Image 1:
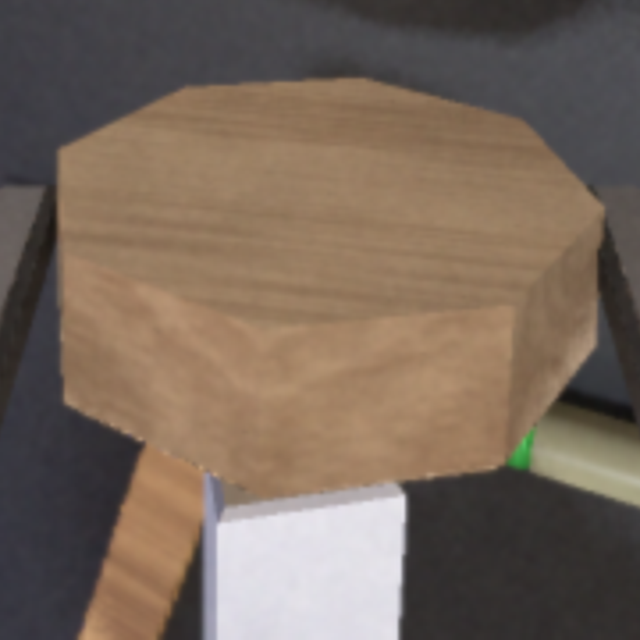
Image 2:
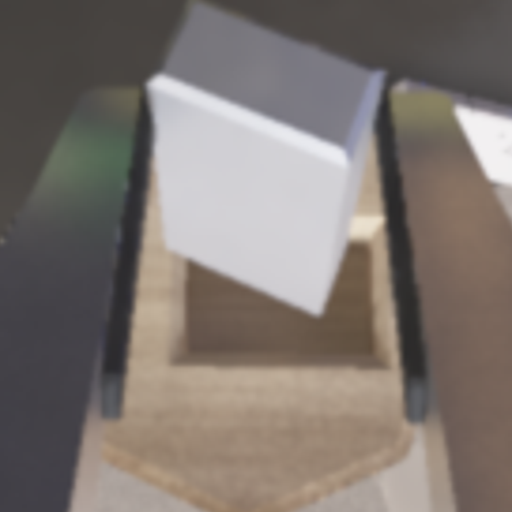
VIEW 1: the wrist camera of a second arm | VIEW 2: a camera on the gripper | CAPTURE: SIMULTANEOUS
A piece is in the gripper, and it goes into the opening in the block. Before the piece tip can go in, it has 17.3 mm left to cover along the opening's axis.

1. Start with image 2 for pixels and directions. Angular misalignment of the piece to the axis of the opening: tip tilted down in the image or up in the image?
down
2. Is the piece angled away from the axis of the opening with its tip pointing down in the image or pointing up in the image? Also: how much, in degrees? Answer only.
down, 7 degrees
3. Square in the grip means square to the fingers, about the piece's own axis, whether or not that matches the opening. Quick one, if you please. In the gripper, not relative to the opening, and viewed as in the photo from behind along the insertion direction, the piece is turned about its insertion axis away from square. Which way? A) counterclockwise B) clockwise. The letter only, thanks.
B
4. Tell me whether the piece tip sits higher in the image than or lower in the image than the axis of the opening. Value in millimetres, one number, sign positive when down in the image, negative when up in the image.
-2.7
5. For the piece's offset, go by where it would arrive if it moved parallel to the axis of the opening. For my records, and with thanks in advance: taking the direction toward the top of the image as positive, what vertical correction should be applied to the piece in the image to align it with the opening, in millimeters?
-2.7 mm
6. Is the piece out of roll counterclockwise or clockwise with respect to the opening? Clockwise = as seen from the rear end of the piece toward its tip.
clockwise
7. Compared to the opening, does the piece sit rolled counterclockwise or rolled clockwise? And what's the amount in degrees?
clockwise, 22 degrees
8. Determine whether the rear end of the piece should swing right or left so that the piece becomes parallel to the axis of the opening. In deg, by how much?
left, 1 degree
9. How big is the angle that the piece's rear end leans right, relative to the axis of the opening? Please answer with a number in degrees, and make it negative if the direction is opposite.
1
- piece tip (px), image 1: [304, 465]
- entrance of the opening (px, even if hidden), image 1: [277, 329]
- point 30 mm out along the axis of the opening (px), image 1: [270, 584]
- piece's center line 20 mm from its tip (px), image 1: [299, 612]
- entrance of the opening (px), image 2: [279, 289]
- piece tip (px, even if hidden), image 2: [257, 244]
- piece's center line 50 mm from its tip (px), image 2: [266, 82]
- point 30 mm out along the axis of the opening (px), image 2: [281, 248]
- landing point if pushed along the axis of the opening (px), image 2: [258, 268]
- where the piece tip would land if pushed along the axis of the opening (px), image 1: [308, 318]
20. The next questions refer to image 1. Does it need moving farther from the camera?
No.
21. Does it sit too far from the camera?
Yes.
